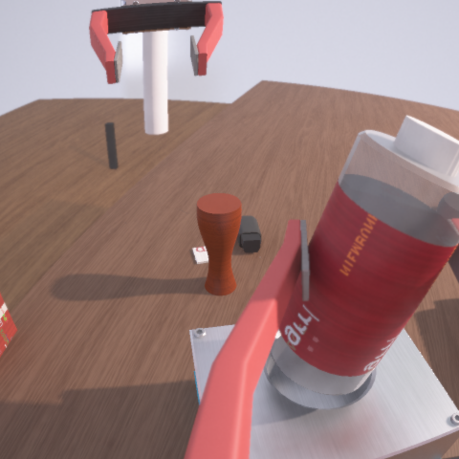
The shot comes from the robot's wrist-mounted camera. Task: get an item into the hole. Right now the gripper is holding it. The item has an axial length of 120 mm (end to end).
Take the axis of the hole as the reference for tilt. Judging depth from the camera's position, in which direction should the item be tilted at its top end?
Toward the camera's position

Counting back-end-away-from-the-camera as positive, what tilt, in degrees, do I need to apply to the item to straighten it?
-7 degrees

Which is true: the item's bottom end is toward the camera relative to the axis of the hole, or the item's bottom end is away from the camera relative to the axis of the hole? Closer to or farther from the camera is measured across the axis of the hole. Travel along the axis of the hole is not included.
Toward

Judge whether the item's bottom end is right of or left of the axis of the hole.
Left

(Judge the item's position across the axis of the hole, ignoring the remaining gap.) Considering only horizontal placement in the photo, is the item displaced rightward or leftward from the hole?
It's displaced leftward.

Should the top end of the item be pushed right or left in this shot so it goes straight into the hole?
Left.

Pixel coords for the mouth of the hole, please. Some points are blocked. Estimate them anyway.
[320, 361]

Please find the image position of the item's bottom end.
[317, 354]

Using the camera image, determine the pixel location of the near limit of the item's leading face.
[311, 390]

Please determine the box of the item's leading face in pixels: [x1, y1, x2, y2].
[270, 319, 362, 394]

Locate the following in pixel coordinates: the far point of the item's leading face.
[322, 324]

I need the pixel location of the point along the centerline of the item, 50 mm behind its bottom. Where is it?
[361, 278]

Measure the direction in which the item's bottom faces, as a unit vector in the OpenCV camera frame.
[-0.35, 0.82, 0.45]

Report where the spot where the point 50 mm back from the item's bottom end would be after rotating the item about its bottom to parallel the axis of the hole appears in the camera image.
[333, 278]

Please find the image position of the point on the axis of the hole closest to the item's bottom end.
[323, 347]

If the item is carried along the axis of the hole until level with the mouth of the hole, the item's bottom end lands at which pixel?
[314, 368]
